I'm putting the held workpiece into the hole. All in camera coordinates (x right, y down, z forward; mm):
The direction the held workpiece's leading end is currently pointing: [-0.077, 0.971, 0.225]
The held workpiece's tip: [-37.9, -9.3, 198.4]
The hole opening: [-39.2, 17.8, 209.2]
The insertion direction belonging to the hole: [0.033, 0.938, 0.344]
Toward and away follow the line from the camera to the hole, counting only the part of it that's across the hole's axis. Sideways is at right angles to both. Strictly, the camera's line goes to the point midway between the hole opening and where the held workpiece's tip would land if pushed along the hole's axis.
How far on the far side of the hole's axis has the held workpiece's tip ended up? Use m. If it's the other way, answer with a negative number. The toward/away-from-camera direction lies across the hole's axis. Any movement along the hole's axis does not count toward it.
-0.001
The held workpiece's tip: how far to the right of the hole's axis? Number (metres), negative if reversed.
0.002
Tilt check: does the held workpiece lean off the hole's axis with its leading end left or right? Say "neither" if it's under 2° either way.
Left
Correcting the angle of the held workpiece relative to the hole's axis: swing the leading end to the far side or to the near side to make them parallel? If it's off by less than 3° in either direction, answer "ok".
Far side
